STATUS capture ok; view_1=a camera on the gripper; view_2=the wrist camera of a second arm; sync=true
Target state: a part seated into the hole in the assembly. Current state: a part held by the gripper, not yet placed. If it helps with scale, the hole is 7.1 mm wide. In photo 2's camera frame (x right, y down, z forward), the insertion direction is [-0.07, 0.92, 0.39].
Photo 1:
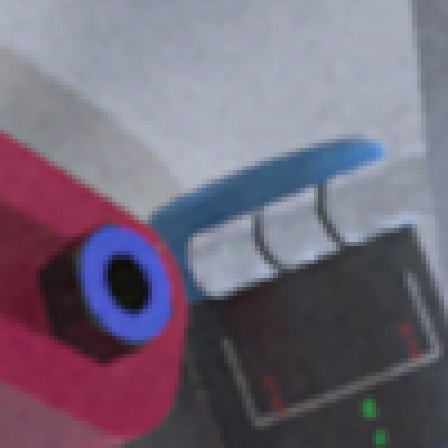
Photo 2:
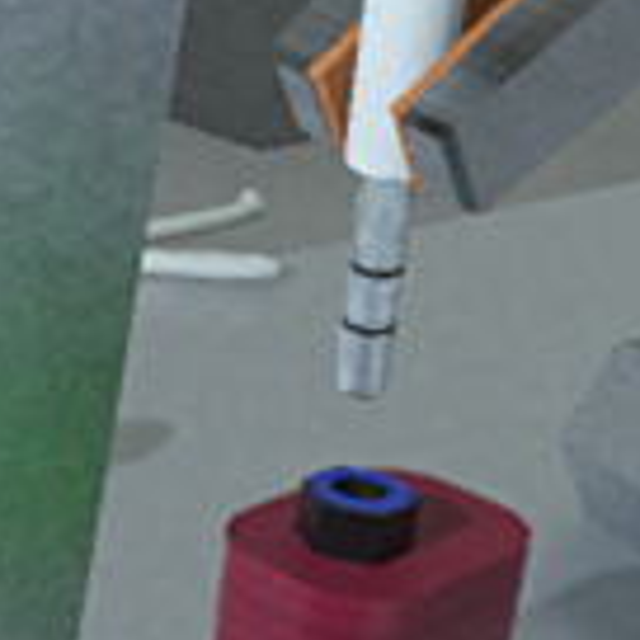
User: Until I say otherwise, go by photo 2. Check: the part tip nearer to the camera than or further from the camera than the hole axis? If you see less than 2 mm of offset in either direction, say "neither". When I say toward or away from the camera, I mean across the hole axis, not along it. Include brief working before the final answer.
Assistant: Photo 2: tip at [359, 388], hole at [360, 488]
Photo 1: tip at [201, 268], hole at [127, 283]
Let g be the gap along the axis, d the offset away from photo 2's camera, and s the offset to the right in photo 2
s ≈ -1.9 mm
In photo 2 it looks 11.9 mm out along the axis: 0.92 g + 0.4 d = 11.9
In photo 1 it looks 7.5 mm out along the axis: 0.71 g - 0.69 d + 0.11 s = 7.5
Solving: g = 12.3 mm, d = 1.5 mm
Answer: neither
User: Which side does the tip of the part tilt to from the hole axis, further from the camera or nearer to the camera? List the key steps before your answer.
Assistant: If it were straight, the part would be seen about 69° from end-on
It's seen about 61° from end-on
Its tail end leans 69 - 61 = 8° nearer to the camera, so its tip points further from the camera
Answer: further
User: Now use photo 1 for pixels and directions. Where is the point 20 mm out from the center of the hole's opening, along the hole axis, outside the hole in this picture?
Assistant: [258, 224]
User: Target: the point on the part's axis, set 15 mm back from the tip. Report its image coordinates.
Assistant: [321, 219]
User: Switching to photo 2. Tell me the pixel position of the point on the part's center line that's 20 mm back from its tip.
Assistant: [380, 239]
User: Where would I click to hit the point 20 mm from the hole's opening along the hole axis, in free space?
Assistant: [384, 335]
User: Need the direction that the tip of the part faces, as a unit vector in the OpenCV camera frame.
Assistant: [-0.03, 0.85, 0.52]
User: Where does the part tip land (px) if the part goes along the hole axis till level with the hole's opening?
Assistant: [345, 481]
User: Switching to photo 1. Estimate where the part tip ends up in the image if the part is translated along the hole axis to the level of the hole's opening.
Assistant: [123, 302]
